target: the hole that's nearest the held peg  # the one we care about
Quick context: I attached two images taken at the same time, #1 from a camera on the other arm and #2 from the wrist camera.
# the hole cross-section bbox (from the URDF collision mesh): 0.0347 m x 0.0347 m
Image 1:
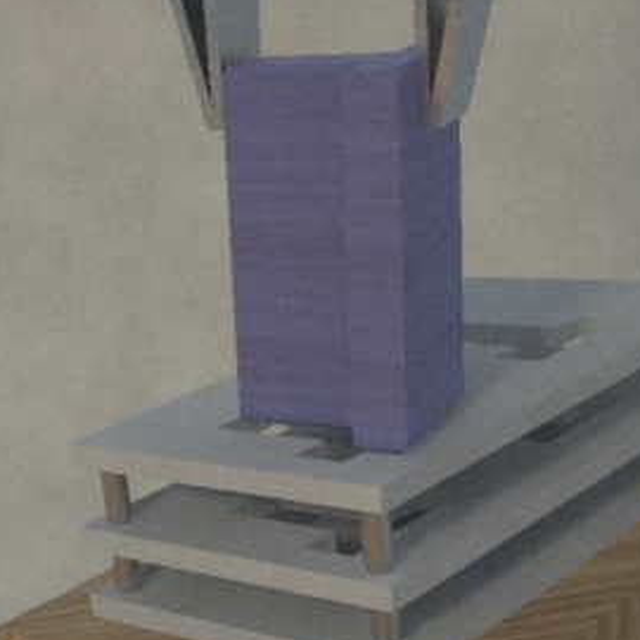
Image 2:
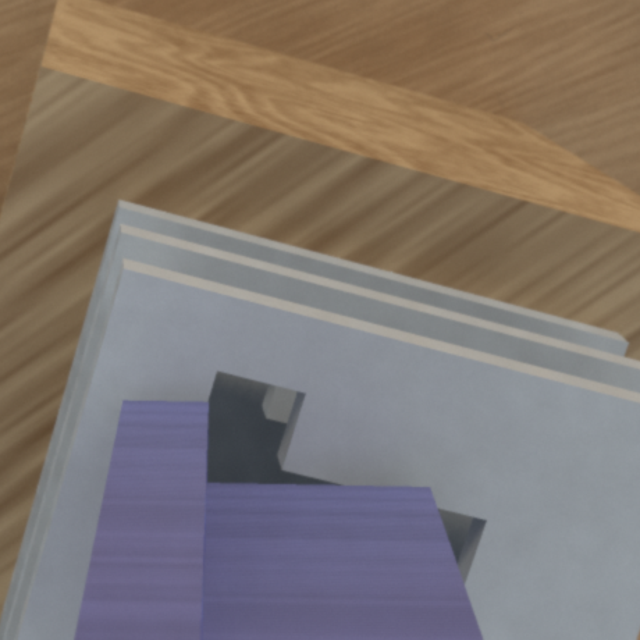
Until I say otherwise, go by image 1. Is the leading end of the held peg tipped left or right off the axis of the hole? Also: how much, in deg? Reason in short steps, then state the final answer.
Leading end at (344, 417)
50 mm back along its center line: (333, 140)
If it were straight, that would be at (313, 140)
The difference has a component of 19.7 px right
At about 5.94 px/mm, that's 19.7 / 5.94 = 3.3 mm
Its tail end leans asin(3.3 / 50) = 4° that way, so its leading end points left
Answer: Left, 4°

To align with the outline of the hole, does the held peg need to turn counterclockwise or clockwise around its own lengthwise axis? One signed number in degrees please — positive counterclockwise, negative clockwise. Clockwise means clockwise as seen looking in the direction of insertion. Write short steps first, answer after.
Across its leading end, its midline runs from (262, 409) to (430, 425)
Matched to the hole, that would run from (273, 403) to (420, 432)
So it's rolled about 15° counterclockwise
Answer: -15

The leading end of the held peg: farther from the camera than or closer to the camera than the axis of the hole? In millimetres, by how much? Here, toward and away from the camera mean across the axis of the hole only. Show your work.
Image 1: leading end at (344, 417), hole at (318, 424)
Image 2: leading end at (274, 544), hole at (321, 549)
Let g be the gap along the axis, d the offset away from image 1's camera, and s the offset to the right in image 1
s ≈ 4.6 mm
In image 1 it looks 0.8 mm out along the axis: 0.96 g + 0.28 d = 0.8
In image 2 it looks -2.1 mm out along the axis: 0.44 g + 0.9 d + 0.05 s = -2.1
Solving: g = 1.9 mm, d = -3.5 mm
Answer: Closer, 3.5 mm

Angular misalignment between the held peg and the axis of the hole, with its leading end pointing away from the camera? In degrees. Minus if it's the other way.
+3

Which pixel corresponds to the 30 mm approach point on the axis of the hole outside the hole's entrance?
(300, 263)

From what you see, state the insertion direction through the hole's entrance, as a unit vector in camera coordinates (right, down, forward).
[0.15, 0.97, 0.20]

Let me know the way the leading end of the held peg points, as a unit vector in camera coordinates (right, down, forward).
[0.09, 0.96, 0.26]

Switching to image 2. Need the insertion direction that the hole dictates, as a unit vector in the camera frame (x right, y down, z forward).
[-0.09, -0.23, 0.97]

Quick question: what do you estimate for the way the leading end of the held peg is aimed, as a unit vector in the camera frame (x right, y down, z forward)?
[-0.01, -0.20, 0.98]

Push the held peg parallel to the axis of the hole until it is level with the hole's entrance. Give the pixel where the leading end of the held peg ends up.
(272, 538)

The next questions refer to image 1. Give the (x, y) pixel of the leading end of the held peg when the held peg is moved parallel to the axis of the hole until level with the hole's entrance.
(345, 427)

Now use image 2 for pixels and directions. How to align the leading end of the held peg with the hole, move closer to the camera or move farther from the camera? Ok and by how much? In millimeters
Farther, 3.1 mm

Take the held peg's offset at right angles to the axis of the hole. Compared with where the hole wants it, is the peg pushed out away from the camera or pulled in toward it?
Pulled in
